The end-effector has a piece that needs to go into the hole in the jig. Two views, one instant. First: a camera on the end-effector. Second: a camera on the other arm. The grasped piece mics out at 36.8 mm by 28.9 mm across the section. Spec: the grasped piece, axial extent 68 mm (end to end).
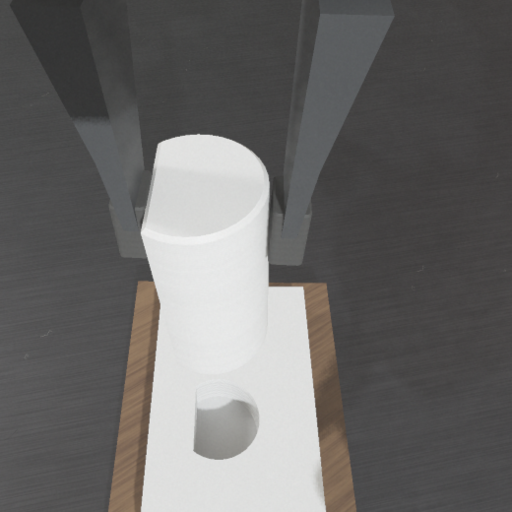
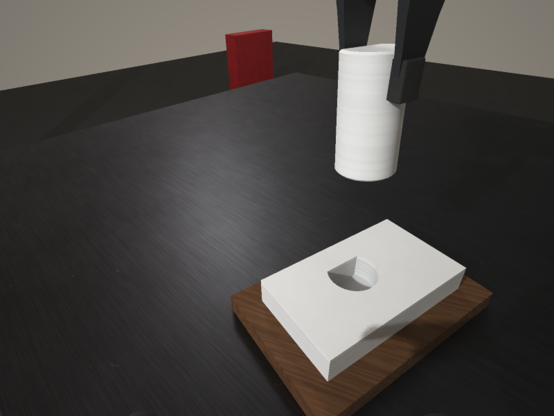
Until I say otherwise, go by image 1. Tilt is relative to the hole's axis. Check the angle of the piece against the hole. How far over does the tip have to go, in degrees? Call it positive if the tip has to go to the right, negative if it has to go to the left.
-4°
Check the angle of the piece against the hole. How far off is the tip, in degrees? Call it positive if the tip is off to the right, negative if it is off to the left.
+4°
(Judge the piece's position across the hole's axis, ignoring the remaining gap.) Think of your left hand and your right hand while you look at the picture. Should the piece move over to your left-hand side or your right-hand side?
It should move over to the right-hand side.
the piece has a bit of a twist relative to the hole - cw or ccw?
cw
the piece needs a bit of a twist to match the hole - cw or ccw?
ccw
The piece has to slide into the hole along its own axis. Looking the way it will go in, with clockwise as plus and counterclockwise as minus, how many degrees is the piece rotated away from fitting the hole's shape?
+3°
